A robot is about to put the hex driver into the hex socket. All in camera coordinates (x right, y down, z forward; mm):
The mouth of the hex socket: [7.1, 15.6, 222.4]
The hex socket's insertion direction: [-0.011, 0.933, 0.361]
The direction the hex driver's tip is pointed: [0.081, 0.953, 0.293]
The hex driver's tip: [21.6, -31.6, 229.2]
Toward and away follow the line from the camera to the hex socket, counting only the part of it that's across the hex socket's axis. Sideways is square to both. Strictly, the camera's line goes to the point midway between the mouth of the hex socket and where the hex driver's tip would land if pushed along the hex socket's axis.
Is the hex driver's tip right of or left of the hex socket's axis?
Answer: right

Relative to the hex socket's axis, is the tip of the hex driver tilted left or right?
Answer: right

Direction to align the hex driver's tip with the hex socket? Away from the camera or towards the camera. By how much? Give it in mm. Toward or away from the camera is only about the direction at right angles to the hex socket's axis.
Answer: 24.3 mm towards

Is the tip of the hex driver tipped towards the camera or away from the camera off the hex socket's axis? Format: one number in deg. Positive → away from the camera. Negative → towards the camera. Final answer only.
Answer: -4
